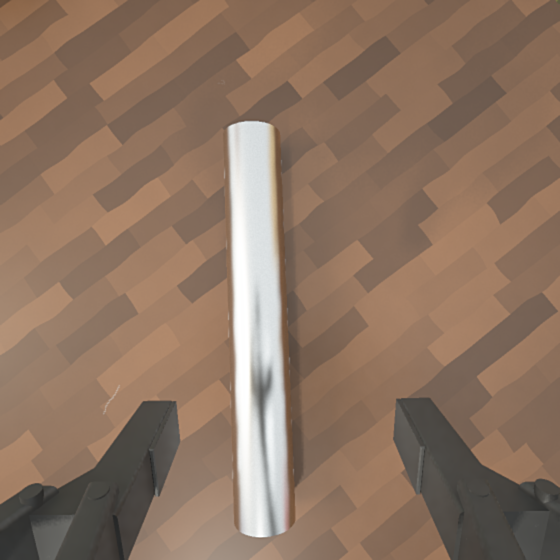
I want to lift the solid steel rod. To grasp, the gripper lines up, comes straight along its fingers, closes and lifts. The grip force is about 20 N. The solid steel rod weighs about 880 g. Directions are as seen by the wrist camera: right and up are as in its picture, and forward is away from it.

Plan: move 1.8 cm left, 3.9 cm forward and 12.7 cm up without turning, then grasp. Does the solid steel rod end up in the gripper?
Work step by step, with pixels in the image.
Open fingertips: [161, 94] and [325, 90]
Their height above the table: 3.9 cm
Way in: clear.
Between the pads: nothing. They close 2.5 cm to the side of it.
Answer: No.

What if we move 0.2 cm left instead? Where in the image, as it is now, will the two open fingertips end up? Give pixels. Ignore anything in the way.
[172, 421] and [387, 418]

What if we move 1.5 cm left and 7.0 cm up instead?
[134, 210] and [350, 207]

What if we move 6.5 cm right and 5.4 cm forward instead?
[347, 378] and [498, 377]
